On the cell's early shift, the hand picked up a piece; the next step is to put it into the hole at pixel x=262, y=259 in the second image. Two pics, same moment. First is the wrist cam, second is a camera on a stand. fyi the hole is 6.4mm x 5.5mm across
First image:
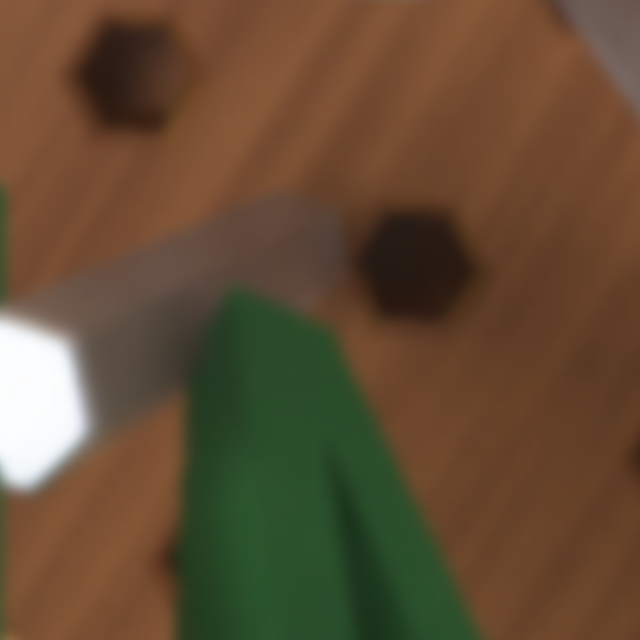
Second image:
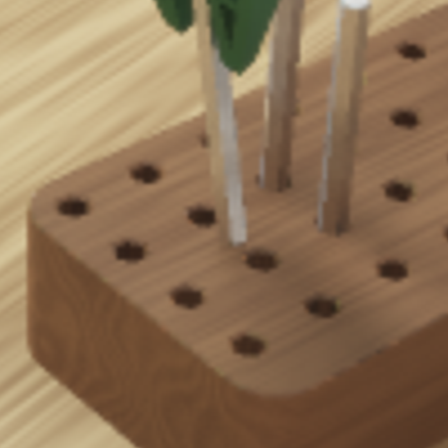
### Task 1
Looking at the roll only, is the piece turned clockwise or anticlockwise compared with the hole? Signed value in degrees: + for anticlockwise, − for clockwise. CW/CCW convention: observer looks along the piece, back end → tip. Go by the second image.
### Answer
-12

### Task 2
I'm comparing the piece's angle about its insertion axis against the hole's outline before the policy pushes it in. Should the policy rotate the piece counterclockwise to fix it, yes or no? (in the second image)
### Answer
Yes.

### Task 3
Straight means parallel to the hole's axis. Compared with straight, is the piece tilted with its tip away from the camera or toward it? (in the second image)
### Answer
It's tilted with its tip toward the camera.

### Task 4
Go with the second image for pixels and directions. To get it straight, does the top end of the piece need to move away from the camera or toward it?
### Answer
Toward

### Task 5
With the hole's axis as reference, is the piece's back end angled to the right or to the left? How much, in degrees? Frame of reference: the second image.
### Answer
9° left

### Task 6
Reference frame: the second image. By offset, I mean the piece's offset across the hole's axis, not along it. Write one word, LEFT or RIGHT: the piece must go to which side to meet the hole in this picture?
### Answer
RIGHT

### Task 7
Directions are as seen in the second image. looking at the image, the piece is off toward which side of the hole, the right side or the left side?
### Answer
the left side

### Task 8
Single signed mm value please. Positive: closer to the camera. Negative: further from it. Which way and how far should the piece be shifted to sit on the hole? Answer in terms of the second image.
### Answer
2.8

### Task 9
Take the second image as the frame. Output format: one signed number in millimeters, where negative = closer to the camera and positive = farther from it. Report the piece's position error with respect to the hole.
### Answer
2.8
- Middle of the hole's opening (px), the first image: (415, 270)
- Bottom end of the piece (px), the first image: (294, 248)
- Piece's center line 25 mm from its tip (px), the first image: (200, 299)
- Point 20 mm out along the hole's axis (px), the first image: (446, 379)
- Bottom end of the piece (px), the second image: (233, 239)
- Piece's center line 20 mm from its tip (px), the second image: (223, 144)
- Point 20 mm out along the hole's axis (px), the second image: (268, 173)
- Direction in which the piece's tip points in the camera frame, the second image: [0.07, 0.86, 0.50]
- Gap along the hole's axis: 1.9 mm
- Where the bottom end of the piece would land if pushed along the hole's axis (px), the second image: (232, 247)
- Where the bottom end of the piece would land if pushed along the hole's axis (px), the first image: (293, 239)

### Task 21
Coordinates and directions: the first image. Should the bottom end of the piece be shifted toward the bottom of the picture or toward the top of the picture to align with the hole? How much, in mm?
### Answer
1.4 mm down
